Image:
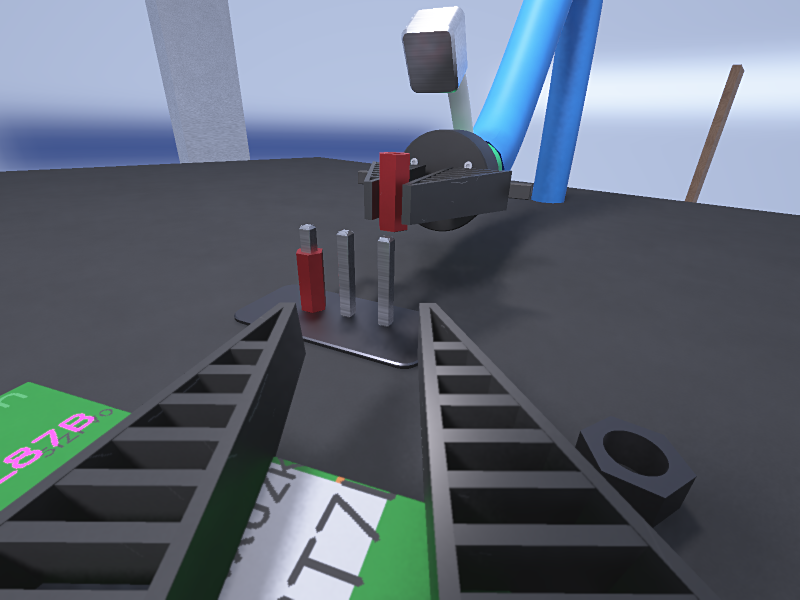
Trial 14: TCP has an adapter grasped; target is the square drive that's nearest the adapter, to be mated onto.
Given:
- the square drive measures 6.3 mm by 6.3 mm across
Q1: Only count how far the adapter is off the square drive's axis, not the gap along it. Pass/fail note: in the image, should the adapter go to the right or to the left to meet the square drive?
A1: To the left
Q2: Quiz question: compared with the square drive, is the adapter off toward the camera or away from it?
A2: Away from it
